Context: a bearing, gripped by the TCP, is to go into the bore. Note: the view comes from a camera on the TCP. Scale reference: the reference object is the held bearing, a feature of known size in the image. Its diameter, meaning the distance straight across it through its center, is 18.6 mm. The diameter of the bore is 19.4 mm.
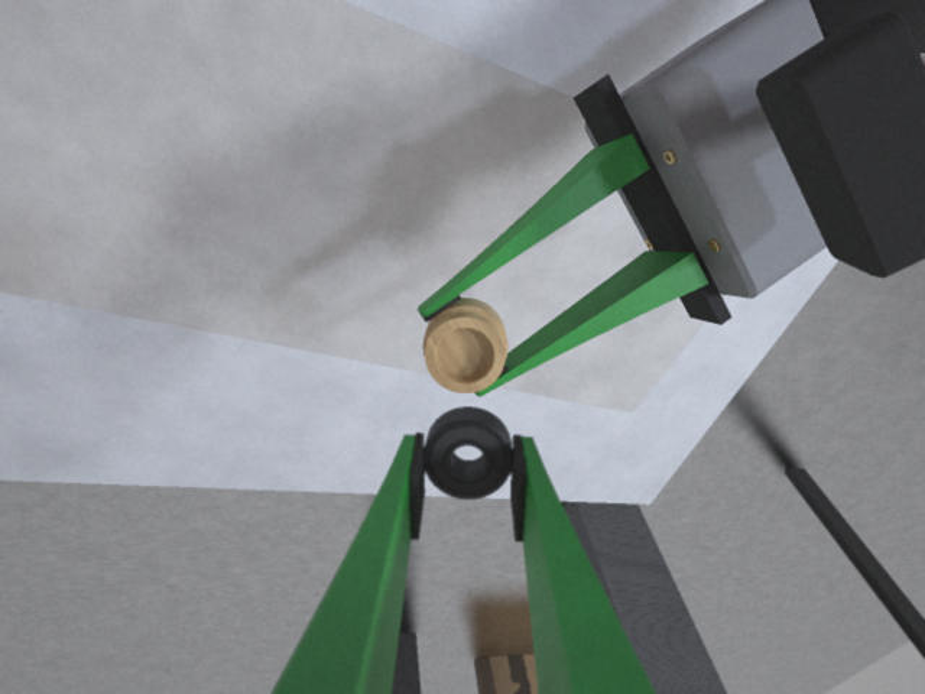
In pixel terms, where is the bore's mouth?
(464, 356)
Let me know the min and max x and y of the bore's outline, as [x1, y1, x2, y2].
[436, 328, 493, 382]
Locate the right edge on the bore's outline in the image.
(493, 357)
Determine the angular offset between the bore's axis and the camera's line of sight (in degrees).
19
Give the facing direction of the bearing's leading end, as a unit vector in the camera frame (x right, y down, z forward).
[0.04, -0.30, 0.95]
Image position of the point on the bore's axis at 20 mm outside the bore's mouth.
(464, 377)
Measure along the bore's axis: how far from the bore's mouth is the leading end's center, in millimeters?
65.3 mm
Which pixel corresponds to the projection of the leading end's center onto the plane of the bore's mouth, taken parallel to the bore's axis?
(470, 351)
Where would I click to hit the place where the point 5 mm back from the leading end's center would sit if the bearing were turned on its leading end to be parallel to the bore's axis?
(468, 457)
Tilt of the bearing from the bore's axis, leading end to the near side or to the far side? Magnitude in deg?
0 degrees
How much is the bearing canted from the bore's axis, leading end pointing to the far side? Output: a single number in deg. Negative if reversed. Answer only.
0
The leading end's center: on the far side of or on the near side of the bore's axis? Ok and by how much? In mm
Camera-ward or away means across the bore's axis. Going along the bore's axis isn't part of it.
1.8 mm to the near side
